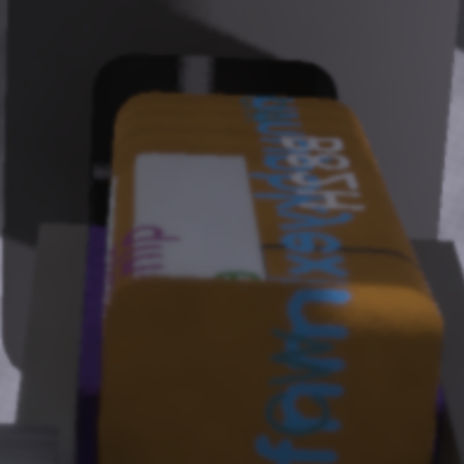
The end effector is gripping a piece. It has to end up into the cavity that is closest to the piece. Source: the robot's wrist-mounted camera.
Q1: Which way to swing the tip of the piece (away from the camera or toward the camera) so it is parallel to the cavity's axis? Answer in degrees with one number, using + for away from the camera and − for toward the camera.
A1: +0.4
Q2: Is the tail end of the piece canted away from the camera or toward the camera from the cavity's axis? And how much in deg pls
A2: away, 0.4 deg
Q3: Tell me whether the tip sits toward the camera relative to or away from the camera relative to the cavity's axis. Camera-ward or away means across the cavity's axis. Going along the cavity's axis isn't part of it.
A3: away
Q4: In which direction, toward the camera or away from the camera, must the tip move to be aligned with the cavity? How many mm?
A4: toward, 1.7 mm
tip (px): (233, 210)
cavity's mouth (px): (210, 173)
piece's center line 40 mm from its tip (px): (262, 409)
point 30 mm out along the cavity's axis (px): (225, 294)
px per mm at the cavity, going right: 9.7
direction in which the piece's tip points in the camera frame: [0.05, -0.25, 0.97]
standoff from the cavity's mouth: 6.7 mm
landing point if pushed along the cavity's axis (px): (229, 187)
